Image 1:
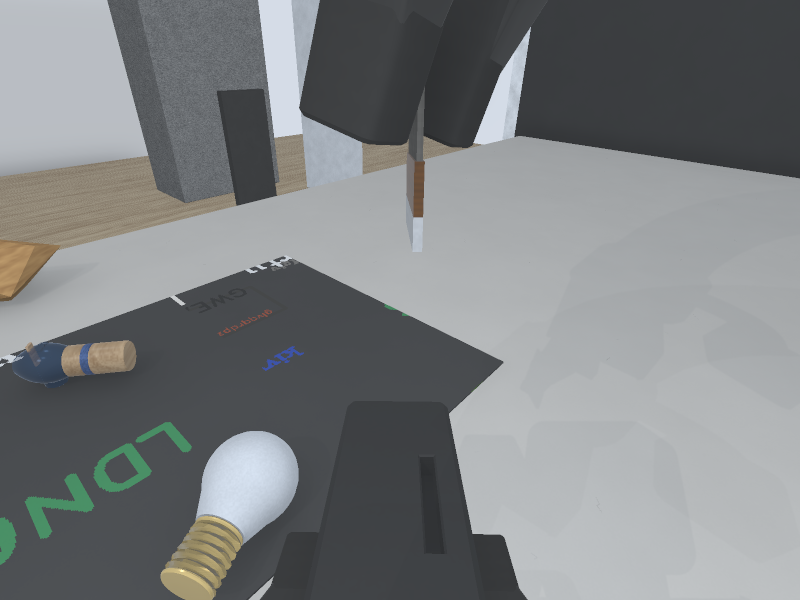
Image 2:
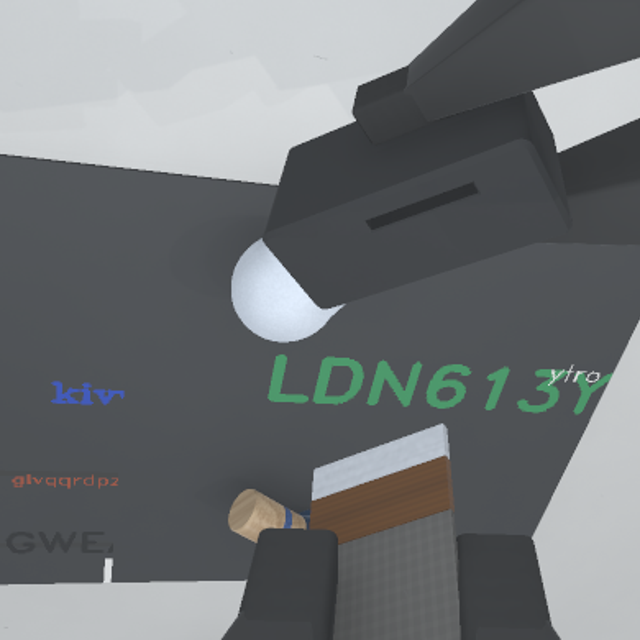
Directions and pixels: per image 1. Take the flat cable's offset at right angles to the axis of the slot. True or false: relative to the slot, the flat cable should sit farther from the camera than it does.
False
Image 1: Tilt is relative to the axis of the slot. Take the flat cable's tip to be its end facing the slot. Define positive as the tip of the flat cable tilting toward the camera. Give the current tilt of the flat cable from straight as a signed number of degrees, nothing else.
-5
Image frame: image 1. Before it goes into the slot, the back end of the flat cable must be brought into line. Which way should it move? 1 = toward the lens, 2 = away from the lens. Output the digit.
2
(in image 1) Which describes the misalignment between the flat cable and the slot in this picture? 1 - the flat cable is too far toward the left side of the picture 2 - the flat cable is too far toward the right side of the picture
1
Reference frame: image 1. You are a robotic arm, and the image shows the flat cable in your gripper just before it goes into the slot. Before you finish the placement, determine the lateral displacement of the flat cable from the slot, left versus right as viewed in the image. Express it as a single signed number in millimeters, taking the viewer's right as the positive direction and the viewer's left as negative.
-3.6 mm
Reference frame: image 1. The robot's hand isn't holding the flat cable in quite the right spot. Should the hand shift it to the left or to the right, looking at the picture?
It should shift it to the right.
